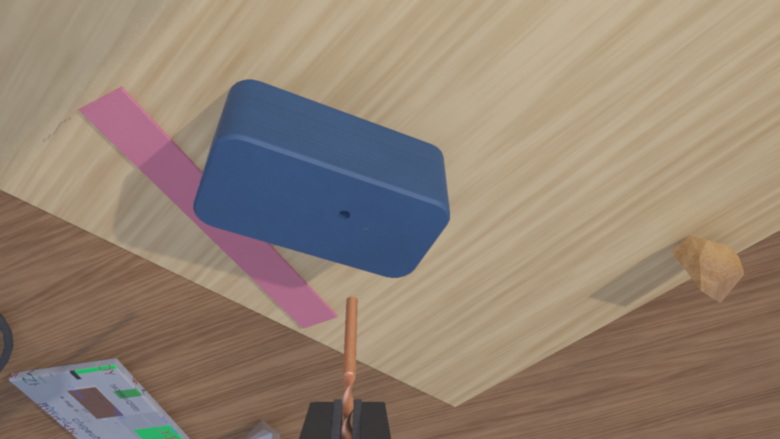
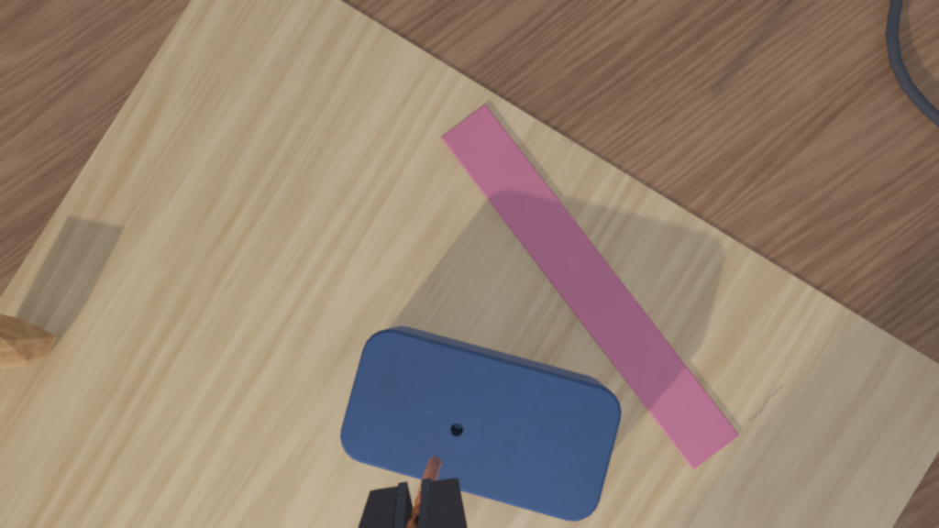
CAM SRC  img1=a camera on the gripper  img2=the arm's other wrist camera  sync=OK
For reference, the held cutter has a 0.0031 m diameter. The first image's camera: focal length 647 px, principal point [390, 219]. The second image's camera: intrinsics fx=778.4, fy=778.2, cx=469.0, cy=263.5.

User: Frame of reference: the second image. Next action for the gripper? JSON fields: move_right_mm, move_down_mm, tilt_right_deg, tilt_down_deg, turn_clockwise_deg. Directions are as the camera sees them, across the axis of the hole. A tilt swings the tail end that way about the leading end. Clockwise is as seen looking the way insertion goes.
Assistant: {"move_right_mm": 3.1, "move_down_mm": -2.0, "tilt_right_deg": 0, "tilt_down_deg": -3, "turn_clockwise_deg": 0}
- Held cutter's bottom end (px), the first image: [352, 299]
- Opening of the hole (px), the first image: [344, 214]
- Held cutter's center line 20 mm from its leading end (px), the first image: [349, 361]
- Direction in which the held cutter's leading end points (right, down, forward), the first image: [-0.02, -0.66, 0.75]
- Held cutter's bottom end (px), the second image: [434, 462]
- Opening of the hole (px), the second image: [456, 430]
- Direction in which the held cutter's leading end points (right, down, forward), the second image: [0.03, 0.00, 1.00]
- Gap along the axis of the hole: 34.0 mm
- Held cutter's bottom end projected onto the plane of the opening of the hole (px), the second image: [445, 437]
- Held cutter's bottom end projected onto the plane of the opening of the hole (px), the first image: [355, 211]
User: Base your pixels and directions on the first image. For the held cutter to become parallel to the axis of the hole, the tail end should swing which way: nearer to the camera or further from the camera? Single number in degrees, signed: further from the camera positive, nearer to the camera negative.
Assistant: 3
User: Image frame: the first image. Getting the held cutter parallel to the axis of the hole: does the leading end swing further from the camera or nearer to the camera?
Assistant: Nearer
